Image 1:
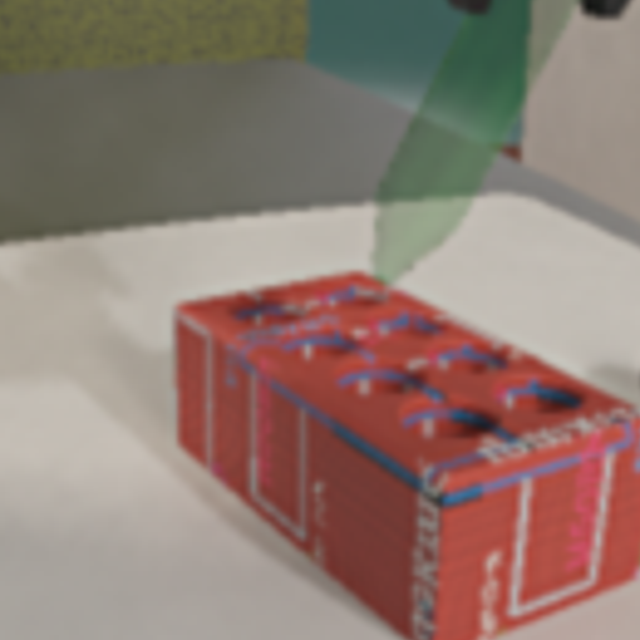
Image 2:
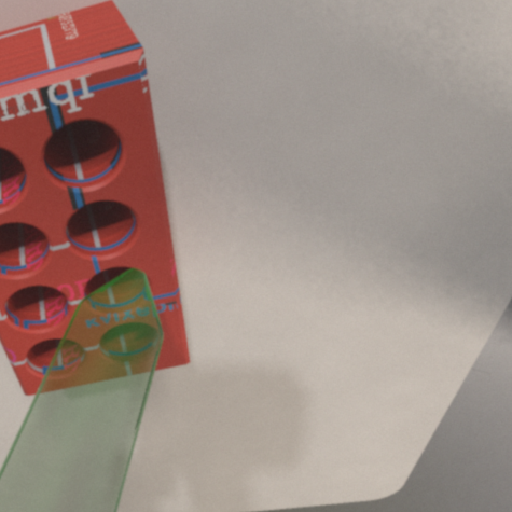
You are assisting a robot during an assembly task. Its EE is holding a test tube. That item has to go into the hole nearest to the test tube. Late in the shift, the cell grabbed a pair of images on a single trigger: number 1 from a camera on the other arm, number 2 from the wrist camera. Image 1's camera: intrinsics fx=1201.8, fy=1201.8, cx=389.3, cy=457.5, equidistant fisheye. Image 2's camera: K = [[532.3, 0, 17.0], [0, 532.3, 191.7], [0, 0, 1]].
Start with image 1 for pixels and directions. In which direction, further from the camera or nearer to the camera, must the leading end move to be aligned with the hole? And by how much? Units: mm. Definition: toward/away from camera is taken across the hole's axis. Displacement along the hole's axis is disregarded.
further, 8.0 mm

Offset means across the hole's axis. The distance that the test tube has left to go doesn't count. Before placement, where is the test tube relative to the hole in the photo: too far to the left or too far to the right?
It's too far to the left.

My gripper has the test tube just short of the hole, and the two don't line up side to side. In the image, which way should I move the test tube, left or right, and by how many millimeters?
Right, 1.0 mm

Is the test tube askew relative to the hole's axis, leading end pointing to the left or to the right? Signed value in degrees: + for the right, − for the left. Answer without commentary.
-24

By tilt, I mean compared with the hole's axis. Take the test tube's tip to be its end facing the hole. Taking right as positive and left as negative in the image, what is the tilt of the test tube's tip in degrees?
-24°

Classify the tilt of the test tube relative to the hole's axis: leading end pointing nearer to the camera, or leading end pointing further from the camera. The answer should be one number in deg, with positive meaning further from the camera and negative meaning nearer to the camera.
-8

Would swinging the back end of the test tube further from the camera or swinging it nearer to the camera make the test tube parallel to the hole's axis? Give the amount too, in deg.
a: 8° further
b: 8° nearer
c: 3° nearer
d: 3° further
b

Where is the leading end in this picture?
(381, 280)

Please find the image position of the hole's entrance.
(381, 375)

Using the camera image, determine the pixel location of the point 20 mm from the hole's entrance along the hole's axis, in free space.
(384, 297)

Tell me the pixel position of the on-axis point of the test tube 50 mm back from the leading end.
(483, 83)

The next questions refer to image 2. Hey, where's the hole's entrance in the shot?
(102, 231)

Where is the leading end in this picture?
(136, 276)

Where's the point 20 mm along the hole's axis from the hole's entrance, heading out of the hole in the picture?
(114, 278)

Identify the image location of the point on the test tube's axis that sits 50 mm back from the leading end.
(71, 452)

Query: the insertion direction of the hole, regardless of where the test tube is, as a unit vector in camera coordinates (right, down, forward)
[-0.03, -0.57, 0.82]

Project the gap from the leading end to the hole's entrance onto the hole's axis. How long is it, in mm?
26.7 mm

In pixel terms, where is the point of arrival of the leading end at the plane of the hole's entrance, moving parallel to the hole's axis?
(116, 211)

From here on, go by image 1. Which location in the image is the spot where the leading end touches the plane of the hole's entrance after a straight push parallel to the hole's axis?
(376, 388)
